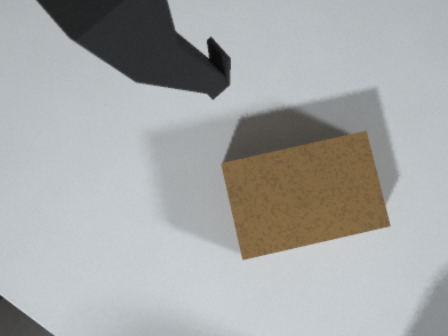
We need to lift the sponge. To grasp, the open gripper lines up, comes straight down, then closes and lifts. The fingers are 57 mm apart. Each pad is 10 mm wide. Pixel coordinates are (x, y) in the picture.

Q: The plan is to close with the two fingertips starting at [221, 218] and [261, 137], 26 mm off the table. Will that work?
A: No
